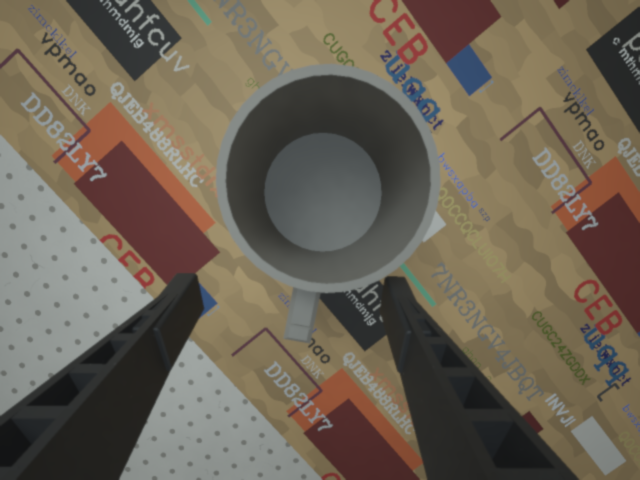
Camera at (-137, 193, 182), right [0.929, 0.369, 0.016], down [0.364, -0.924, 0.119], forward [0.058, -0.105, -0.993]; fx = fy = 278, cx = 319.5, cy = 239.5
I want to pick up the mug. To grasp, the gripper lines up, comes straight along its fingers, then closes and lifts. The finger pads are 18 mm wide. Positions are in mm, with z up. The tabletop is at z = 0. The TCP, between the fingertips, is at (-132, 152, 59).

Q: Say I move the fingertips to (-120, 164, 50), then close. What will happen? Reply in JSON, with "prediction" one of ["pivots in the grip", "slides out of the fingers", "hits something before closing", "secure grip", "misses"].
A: {"prediction": "secure grip"}

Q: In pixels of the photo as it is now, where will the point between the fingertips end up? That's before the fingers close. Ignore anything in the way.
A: (326, 274)

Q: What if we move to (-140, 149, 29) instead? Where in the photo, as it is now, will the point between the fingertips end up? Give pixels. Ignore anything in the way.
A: (281, 276)

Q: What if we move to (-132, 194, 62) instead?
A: (326, 206)
